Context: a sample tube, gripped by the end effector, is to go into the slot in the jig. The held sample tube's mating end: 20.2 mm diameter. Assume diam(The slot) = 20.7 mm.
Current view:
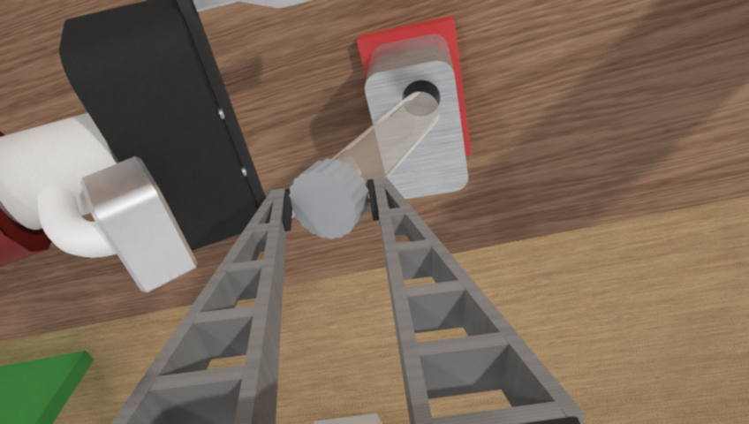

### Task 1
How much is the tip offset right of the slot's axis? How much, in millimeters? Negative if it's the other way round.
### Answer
-0.1

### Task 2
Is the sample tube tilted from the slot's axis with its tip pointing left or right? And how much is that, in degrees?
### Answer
right, 18.3 deg

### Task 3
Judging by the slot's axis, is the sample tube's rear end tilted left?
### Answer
yes

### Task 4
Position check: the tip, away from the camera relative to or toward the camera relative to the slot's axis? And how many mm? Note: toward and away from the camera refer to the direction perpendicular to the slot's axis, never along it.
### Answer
away, 1.3 mm

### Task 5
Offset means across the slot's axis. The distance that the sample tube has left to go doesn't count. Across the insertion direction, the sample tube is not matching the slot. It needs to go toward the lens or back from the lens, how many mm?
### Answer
Toward the lens, 1.3 mm.

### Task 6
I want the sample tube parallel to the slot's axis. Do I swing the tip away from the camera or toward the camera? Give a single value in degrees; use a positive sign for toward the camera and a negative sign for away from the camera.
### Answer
+7.6

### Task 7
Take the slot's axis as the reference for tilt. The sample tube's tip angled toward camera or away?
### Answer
away
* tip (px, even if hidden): (421, 110)
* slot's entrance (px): (421, 98)
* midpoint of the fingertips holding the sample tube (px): (330, 189)
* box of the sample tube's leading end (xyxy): [405, 93, 438, 127]
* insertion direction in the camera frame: [0.05, -0.58, 0.81]
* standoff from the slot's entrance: 12.7 mm
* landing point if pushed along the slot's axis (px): (421, 100)
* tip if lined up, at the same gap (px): (421, 108)
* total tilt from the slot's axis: 19.7 deg
